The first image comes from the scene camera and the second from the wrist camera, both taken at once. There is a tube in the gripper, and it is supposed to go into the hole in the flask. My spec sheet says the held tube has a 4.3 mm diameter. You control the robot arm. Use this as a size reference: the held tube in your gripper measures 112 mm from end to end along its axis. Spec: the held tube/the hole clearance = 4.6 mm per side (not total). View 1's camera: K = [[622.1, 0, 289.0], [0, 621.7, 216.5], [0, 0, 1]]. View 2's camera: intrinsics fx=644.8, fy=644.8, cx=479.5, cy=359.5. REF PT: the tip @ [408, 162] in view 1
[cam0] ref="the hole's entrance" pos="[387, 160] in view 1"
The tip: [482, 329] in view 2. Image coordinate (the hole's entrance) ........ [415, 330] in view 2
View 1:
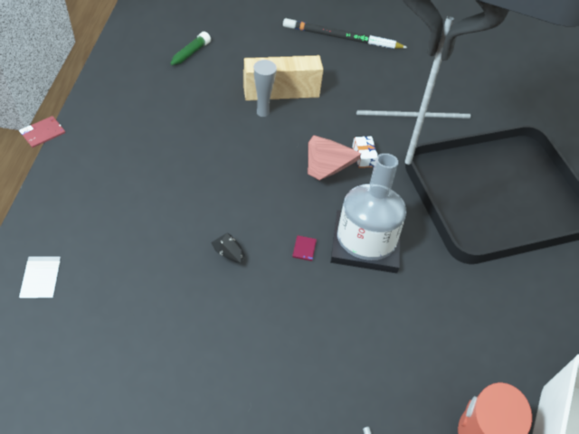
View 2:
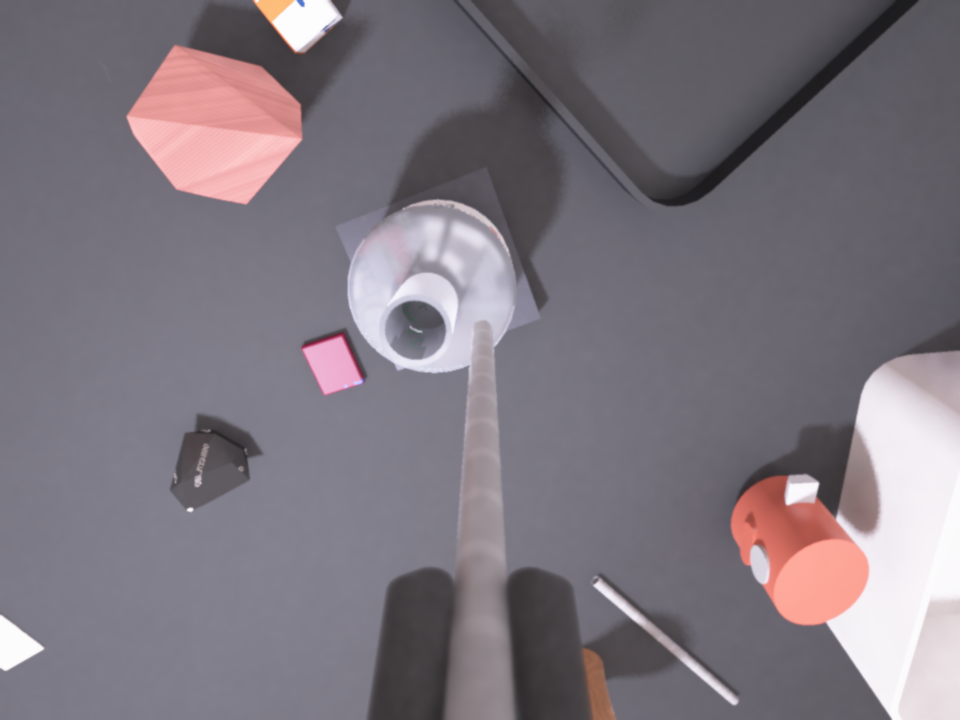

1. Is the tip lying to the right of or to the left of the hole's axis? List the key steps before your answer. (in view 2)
Tip at [482, 329], hole at [415, 330]
Gap along the axis ≈ 4.6 mm
Pushed straight in, it lands at [482, 324]
Its miss has a component of 67.2 px right
Scale that way ≈ 4.55 px/mm
Offset = 67.2 / 4.55 = 14.8 mm
Answer: Right
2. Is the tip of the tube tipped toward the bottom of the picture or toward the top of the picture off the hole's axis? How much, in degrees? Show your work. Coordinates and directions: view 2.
Tip at [482, 329]
50 mm back along its center line: [481, 415]
If it were straight, that would be at [481, 415]
The difference has a component of 0.0 px toward the top of the picture
At about 6.77 px/mm, that's 0.0 / 6.77 = 0.0 mm
Its back end leans asin(0.0 / 50) = 0° that way
Answer: 0°
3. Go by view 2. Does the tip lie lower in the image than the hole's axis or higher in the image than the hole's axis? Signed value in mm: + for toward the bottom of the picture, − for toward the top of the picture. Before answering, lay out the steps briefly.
Tip at [482, 329], hole at [415, 330]
Gap along the axis ≈ 4.6 mm
Pushed straight in, it lands at [482, 324]
Its miss has a component of 6.0 px toward the top of the picture
Scale that way ≈ 4.43 px/mm
Offset = 6.0 / 4.43 = 1.4 mm
Answer: -1.4
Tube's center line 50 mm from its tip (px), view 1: [424, 104]
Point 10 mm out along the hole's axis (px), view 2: [410, 342]
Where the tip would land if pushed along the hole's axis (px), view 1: [406, 167]
